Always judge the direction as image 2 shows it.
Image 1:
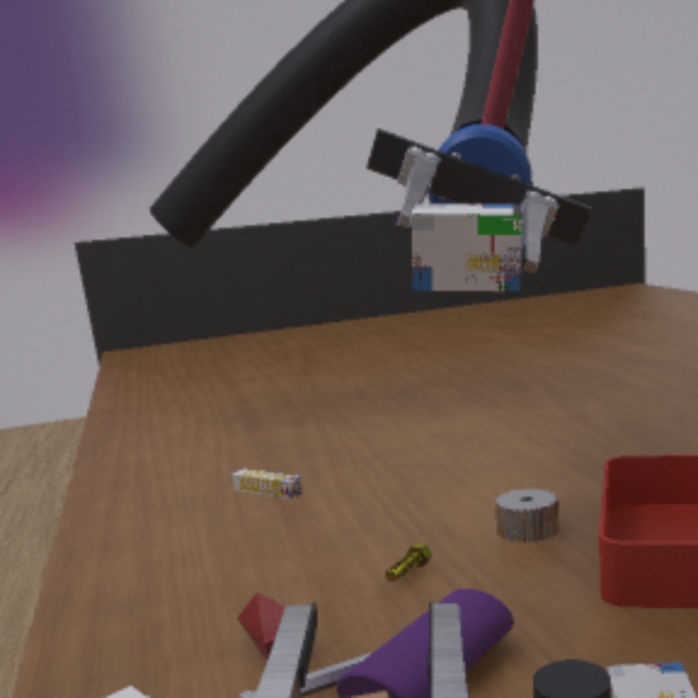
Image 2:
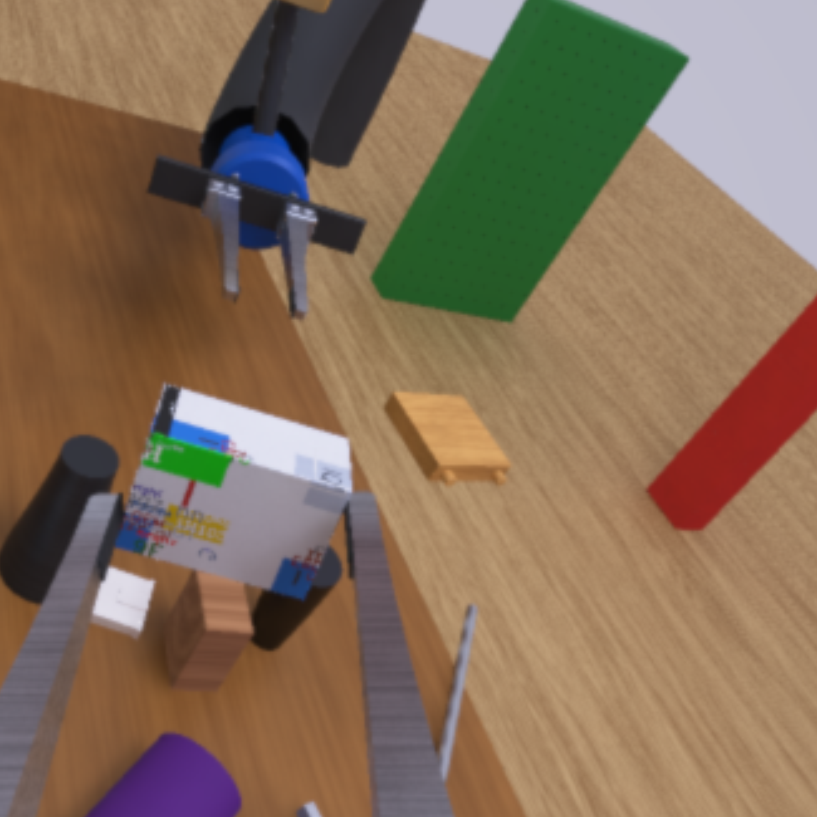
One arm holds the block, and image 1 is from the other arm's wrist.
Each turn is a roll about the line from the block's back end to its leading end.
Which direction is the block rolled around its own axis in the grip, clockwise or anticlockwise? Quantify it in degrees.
clockwise, 19.6 degrees

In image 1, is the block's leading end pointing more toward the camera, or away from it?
toward

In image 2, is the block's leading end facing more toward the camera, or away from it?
away
